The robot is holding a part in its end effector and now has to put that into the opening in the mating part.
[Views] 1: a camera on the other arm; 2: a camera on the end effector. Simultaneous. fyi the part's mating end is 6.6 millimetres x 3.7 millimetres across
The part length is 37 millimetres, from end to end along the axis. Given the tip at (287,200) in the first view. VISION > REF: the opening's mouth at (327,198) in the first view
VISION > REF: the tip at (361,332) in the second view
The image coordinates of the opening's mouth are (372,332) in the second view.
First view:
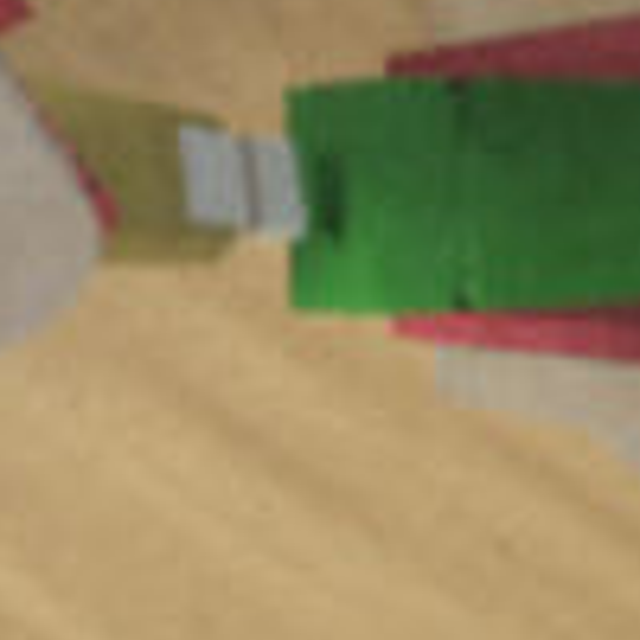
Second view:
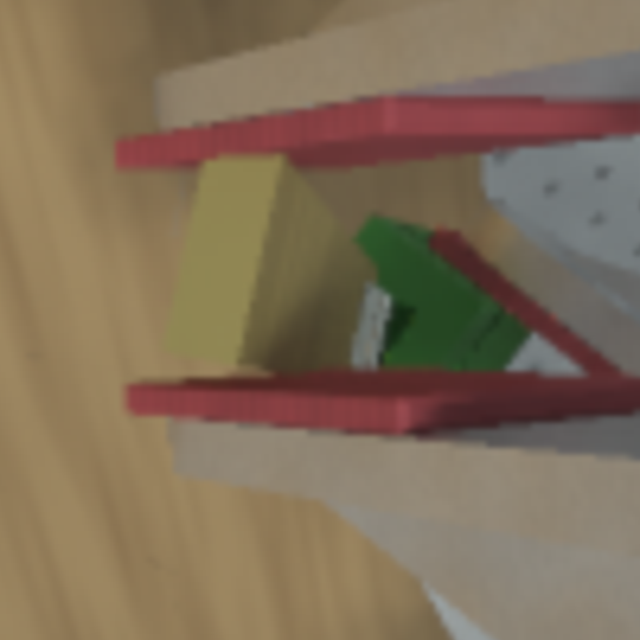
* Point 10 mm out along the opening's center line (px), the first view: (182,202)
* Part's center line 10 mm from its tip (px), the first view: (138,182)
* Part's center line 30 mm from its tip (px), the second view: (253,270)
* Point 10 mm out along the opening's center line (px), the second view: (331,328)
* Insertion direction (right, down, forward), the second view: [0.32, 0.06, 0.94]
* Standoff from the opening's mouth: 2.9 mm
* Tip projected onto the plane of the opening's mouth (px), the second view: (372,332)
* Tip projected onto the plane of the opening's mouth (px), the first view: (328,199)
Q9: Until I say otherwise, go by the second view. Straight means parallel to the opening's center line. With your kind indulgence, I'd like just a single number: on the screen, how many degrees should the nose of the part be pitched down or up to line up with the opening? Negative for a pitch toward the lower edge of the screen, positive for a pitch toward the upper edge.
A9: +7°
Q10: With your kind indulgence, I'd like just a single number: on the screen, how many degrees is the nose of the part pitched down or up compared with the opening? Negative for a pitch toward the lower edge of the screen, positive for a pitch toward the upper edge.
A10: -7°
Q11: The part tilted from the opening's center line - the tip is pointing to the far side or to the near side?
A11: Far side
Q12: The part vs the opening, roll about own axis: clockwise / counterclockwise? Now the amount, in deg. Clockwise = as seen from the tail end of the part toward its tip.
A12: Counterclockwise, 28 deg
